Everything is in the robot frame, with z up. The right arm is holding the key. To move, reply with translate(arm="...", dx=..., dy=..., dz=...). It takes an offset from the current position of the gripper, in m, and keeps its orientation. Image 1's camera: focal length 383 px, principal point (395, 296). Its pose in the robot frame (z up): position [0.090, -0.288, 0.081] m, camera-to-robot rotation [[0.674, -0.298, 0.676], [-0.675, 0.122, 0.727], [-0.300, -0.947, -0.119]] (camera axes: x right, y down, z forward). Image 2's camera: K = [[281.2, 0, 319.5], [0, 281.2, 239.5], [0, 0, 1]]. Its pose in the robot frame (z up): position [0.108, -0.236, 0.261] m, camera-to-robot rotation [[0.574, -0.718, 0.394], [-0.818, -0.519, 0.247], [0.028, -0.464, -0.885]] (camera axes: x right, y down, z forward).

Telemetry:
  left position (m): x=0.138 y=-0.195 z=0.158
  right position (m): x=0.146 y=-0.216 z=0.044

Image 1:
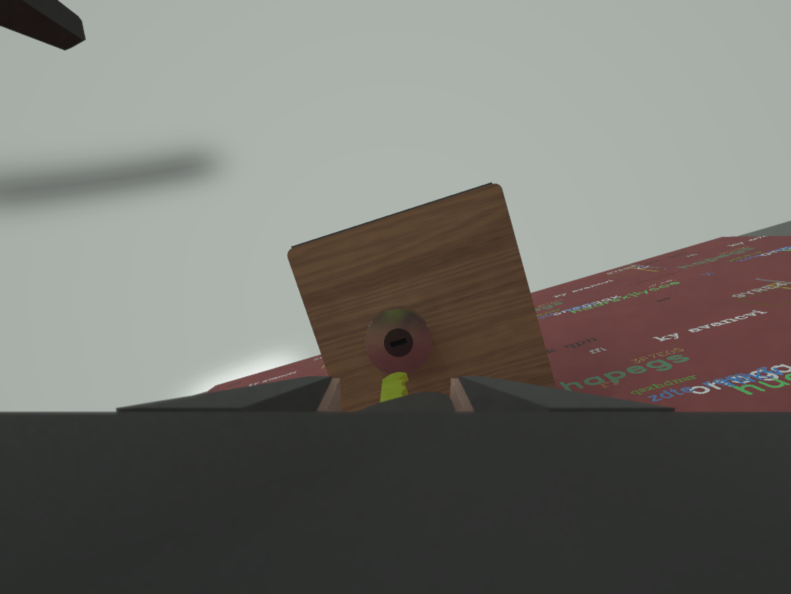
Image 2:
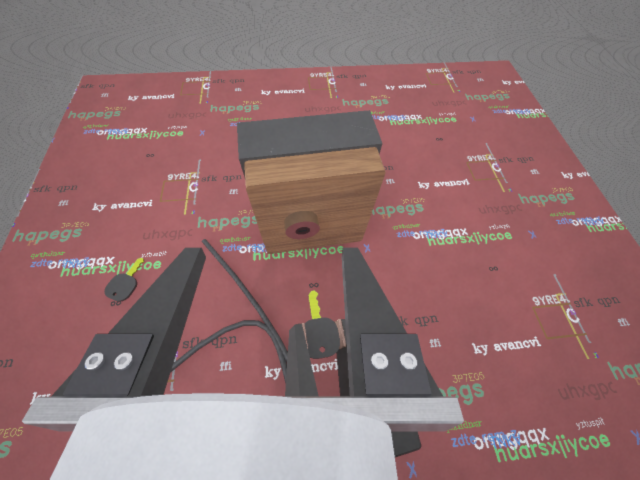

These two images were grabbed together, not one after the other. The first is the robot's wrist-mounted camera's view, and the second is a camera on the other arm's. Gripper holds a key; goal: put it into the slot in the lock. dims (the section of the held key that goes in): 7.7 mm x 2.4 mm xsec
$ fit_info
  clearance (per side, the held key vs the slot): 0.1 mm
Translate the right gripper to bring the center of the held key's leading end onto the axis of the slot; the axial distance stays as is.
translate(arm="right", dx=0.000, dy=0.000, dz=-0.004)
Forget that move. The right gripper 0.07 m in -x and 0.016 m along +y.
translate(arm="right", dx=-0.070, dy=0.016, dz=0.000)
